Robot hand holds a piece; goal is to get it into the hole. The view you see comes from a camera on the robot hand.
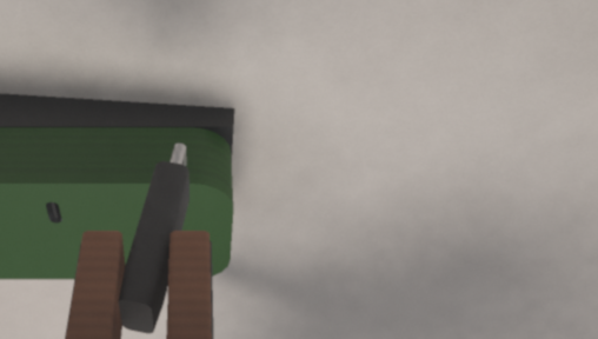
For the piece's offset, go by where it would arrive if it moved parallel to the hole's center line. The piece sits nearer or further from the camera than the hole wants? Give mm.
Nearer, 29 mm.
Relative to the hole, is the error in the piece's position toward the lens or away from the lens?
Toward the lens
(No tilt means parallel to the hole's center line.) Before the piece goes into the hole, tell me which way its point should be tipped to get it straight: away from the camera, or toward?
Away
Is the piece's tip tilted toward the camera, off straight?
Yes.
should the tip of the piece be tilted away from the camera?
yes
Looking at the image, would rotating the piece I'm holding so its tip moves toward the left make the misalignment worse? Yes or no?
No
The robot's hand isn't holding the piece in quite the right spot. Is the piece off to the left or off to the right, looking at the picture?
It's off to the right.
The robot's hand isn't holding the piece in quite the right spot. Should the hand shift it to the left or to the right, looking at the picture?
It should shift it to the left.
